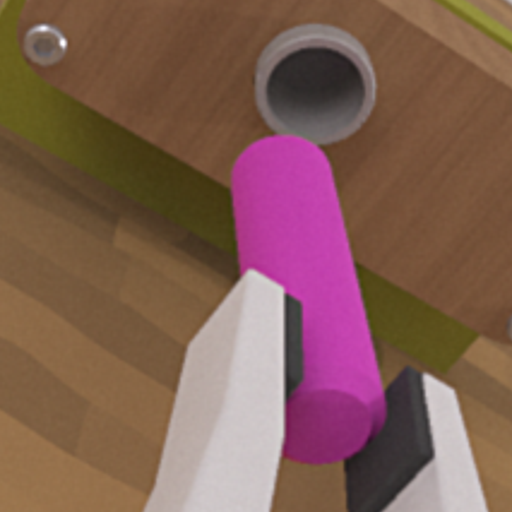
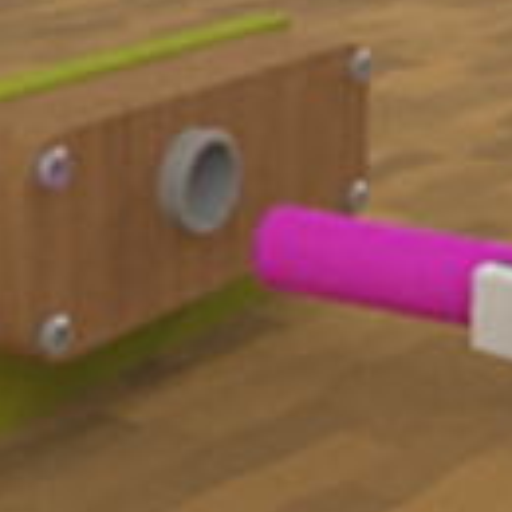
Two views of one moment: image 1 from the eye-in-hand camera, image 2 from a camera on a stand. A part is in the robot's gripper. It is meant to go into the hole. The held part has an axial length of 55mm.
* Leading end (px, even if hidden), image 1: (280, 173)
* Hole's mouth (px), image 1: (315, 92)
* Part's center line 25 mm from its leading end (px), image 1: (296, 270)
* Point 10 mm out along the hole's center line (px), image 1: (318, 121)
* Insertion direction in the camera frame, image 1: [-0.03, -0.49, 0.87]
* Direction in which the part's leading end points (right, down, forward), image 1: [-0.09, -0.52, 0.85]
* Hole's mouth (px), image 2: (211, 183)
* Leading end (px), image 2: (267, 245)
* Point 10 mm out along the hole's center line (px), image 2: (258, 192)
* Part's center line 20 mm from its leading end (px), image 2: (370, 264)
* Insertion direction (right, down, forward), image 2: [-0.88, -0.12, 0.47]
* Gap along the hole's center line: 12.4 mm
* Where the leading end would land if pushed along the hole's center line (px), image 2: (209, 233)
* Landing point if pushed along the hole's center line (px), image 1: (277, 135)

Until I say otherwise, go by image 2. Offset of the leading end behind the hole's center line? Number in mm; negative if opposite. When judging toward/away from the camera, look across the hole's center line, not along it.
2.5

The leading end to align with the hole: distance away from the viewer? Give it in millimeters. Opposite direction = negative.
-2.5

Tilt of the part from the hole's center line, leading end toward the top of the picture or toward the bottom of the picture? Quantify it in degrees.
Down, 1 degree

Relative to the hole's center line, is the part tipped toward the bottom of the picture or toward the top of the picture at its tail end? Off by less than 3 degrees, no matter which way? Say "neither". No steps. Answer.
neither

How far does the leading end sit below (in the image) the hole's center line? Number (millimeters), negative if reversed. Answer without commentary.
8.6

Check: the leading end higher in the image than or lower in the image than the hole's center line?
Lower

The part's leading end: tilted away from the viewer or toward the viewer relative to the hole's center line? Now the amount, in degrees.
Toward, 4 degrees

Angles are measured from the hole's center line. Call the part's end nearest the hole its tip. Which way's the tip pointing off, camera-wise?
Toward the camera.
